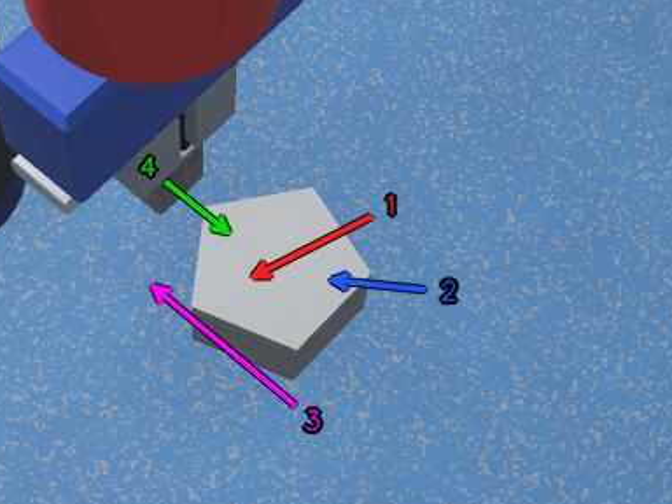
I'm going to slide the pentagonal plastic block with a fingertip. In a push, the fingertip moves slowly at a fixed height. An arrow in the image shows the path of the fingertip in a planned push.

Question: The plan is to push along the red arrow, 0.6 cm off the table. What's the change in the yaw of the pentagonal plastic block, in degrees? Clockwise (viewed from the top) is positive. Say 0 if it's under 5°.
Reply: -29
